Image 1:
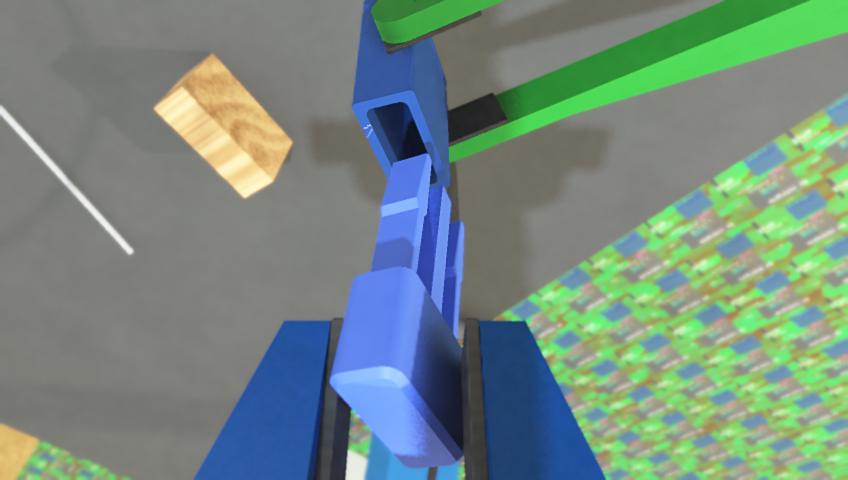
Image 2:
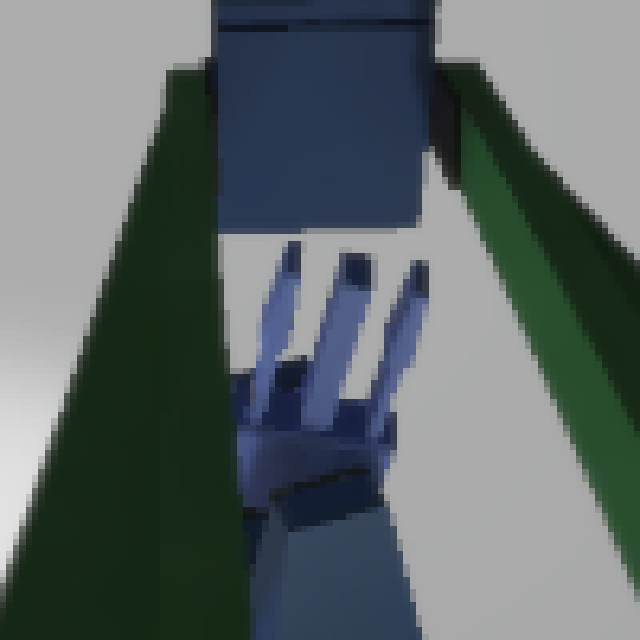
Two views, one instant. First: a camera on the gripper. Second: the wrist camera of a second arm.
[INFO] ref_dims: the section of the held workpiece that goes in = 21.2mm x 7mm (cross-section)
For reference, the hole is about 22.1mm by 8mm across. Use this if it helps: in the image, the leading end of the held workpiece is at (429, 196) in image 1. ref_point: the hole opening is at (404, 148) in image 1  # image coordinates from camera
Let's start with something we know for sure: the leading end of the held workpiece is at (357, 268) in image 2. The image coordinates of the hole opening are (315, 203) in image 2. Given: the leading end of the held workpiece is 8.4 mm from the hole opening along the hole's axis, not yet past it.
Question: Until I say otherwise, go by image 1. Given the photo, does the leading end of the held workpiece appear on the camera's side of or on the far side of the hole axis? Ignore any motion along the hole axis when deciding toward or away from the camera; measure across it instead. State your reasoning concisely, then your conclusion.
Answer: Image 1: tip at (429, 196), hole at (404, 148)
Image 2: tip at (357, 268), hole at (315, 203)
Let g be the gap along the axis, d the offset away from image 1's camera, and s the offset to the right in image 1
s ≈ 4.9 mm
In image 1 it looks 8.8 mm out along the axis: 0.69 g + 0.72 d - 0.02 s = 8.8
In image 2 it looks 8.3 mm out along the axis: 0.78 g - 0.26 d + 0.56 s = 8.3
Solving: g = 8.5 mm, d = 4.2 mm
Answer: far side

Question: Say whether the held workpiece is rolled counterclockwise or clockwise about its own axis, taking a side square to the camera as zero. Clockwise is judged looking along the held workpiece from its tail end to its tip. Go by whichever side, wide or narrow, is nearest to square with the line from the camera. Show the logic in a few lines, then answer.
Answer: Across its tip, its midline runs from (412, 201) to (447, 192)
Square to the camera, that would run from (411, 194) to (448, 199)
So it's rolled about 28° counterclockwise
Answer: counterclockwise

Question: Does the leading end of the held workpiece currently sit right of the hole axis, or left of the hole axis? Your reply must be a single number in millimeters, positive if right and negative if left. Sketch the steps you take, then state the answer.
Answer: Tip at (429, 196), hole at (404, 148)
Gap along the axis ≈ 8.4 mm
Pushed straight in, it lands at (429, 164)
Its miss has a component of 25.4 px right
Scale that way ≈ 5.13 px/mm
Offset = 25.4 / 5.13 = 5.0 mm
Answer: 5.0

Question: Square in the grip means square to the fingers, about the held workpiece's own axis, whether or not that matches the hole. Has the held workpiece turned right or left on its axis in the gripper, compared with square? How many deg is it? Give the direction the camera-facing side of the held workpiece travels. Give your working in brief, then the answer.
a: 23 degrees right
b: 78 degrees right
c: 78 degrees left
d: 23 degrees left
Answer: Across its tip, its midline runs from (412, 201) to (447, 192)
Square in the fingers, that would run from (411, 195) to (448, 197)
So it's rolled about 23° left
Answer: d

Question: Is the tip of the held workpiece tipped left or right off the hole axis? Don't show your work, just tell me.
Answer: right

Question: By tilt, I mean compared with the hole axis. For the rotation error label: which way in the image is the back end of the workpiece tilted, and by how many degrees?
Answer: Left, 5°

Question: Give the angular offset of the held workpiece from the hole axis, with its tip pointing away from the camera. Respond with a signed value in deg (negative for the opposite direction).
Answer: 8

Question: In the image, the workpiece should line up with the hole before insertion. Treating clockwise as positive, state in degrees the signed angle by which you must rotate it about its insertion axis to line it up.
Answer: +6°

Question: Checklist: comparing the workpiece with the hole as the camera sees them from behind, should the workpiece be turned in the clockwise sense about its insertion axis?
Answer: Yes
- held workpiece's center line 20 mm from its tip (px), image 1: (419, 275)
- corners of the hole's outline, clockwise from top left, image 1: (364, 110), (406, 100), (439, 182), (403, 190)
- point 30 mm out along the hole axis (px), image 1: (400, 278)
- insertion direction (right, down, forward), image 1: [0.00, -0.79, 0.61]
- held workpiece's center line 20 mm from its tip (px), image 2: (326, 371)
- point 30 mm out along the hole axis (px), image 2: (307, 369)
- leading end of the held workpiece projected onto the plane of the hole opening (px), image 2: (361, 218)

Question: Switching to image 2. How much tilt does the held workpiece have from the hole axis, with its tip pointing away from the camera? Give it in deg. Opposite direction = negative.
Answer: -1

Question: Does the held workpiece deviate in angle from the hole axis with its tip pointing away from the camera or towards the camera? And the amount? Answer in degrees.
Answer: 1 degree towards
